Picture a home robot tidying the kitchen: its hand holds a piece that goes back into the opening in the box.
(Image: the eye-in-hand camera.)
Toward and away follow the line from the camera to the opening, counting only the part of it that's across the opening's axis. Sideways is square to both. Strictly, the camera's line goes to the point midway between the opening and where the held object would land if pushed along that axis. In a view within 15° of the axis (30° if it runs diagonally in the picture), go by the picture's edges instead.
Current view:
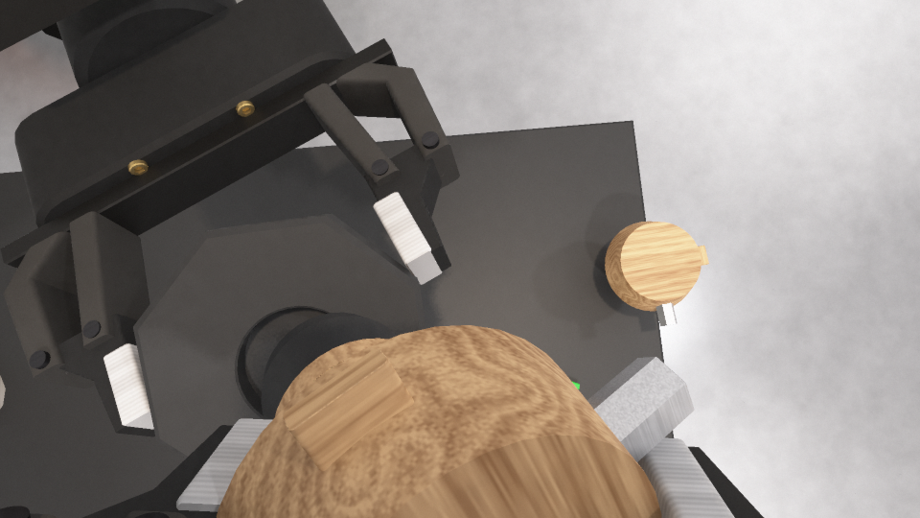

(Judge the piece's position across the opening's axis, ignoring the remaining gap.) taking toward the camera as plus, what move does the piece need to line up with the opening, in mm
-5 mm

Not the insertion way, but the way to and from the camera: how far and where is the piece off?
5 mm too close to the camera

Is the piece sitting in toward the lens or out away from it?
in

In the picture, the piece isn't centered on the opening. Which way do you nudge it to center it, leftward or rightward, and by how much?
Leftward, 7 mm

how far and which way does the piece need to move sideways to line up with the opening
7 mm left

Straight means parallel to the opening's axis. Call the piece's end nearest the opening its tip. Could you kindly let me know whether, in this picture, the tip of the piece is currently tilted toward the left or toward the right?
The tip is tilted toward the left.
